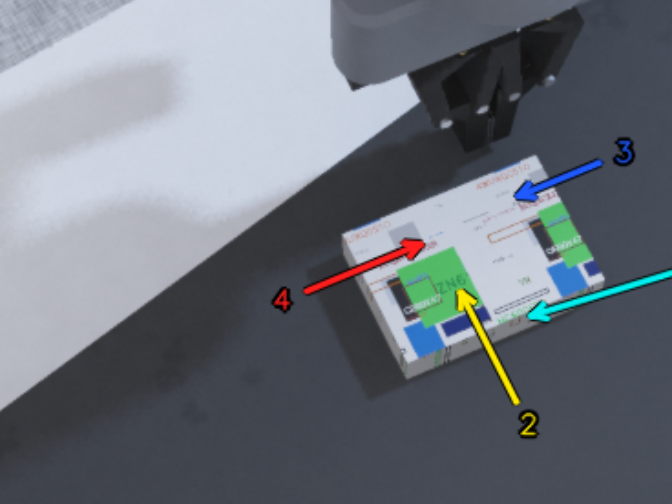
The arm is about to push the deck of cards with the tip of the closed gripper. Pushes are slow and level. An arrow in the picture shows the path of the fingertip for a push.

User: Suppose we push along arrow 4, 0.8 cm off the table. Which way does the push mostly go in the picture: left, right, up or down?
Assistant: right

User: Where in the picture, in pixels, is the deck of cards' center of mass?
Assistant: (471, 265)

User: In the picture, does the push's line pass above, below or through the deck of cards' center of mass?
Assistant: Above it

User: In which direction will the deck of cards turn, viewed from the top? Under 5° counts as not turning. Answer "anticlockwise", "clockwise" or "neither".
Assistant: clockwise
